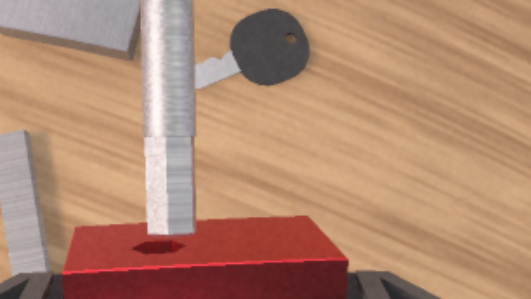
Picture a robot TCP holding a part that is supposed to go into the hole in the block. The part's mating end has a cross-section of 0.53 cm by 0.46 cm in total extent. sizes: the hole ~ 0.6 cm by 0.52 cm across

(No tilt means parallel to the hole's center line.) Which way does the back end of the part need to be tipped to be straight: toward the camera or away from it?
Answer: The back end needs to be tipped toward the camera.
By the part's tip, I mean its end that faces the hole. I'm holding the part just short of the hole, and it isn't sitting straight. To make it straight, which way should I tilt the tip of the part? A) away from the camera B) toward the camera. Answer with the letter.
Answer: A
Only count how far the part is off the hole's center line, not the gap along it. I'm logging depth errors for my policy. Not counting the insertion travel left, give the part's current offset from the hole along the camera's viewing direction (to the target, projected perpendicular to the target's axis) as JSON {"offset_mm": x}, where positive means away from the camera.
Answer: {"offset_mm": -4.2}
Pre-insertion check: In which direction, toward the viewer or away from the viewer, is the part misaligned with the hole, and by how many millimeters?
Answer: Toward the viewer, 4.2 mm
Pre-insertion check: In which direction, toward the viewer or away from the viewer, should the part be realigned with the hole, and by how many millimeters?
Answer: Away from the viewer, 4.2 mm
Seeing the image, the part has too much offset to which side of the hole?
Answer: The right
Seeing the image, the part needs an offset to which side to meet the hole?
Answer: The left
